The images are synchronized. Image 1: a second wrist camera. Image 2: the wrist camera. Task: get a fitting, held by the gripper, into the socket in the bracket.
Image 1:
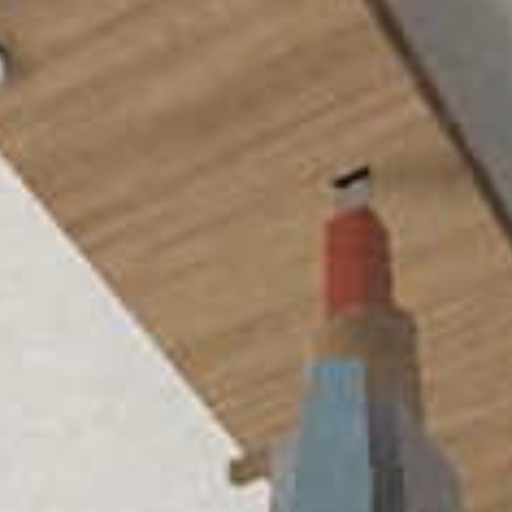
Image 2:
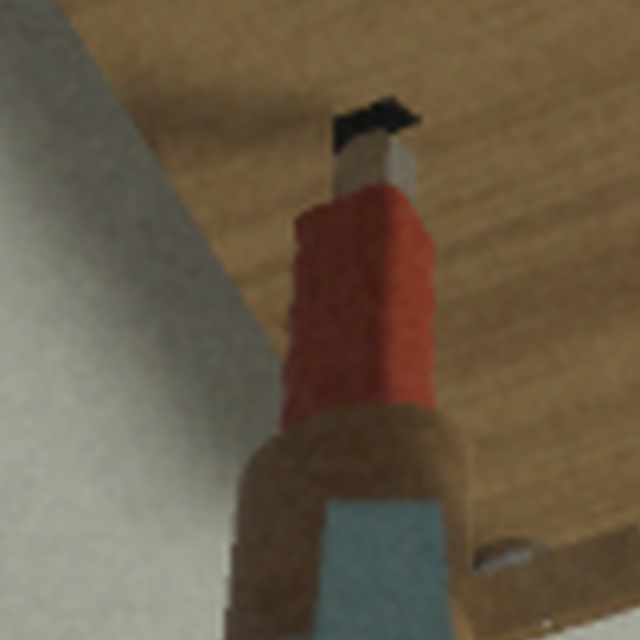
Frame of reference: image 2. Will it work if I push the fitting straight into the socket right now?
Yes. It's lined up and straight, so push it straight in.
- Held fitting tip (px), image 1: (354, 187)
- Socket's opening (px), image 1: (354, 179)
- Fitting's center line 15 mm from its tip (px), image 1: (357, 267)
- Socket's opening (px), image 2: (370, 123)
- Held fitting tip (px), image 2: (369, 140)
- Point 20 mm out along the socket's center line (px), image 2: (359, 358)
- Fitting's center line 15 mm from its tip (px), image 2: (361, 314)
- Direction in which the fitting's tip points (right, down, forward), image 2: [0.02, -0.54, 0.84]
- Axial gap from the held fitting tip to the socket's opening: 1.6 mm
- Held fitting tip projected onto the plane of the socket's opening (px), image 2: (370, 123)
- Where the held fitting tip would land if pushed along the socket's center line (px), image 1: (353, 179)
